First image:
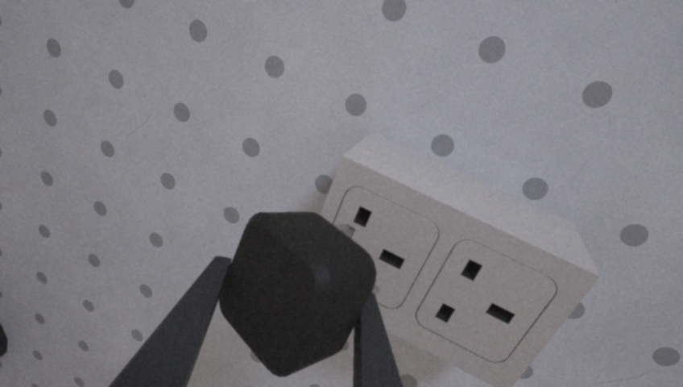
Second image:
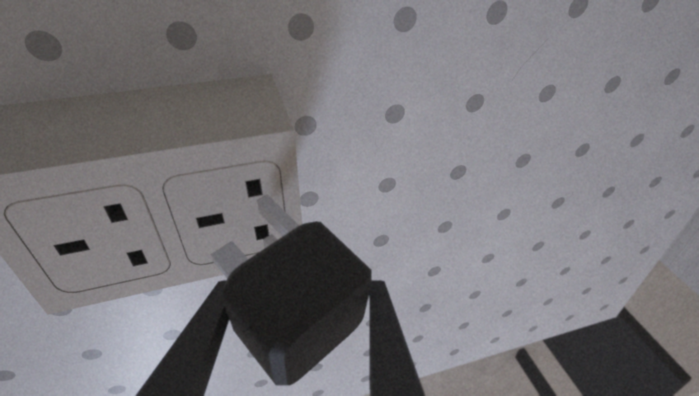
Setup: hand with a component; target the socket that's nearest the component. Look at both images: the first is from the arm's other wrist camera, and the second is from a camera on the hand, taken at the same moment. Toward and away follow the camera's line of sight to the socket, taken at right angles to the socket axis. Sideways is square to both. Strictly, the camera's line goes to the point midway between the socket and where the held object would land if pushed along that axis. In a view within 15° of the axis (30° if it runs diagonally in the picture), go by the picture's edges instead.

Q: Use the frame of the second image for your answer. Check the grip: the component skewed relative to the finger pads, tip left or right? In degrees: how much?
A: Left, 44°

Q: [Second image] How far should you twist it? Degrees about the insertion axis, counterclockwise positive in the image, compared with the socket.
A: -2

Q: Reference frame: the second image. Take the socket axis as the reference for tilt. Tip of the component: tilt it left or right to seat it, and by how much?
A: Right by 26°

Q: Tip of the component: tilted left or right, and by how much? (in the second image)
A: Left by 26°

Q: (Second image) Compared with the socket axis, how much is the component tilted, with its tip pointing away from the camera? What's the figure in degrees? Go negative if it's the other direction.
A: -9

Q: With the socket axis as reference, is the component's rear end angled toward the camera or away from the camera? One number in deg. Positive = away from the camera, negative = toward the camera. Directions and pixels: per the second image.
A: 9
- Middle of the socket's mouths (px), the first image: [374, 250]
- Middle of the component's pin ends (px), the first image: [355, 273]
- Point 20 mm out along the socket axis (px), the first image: [360, 276]
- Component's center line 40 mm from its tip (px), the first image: [273, 291]
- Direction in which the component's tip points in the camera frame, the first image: [0.61, 0.03, 0.79]
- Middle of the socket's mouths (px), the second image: [231, 216]
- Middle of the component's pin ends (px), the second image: [241, 237]
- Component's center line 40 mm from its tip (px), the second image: [319, 324]
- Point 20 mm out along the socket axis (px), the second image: [237, 256]
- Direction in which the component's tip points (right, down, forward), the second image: [-0.68, -0.59, 0.43]
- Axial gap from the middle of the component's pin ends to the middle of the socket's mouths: 15 mm
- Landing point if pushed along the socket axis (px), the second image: [236, 208]
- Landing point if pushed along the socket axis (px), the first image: [366, 254]
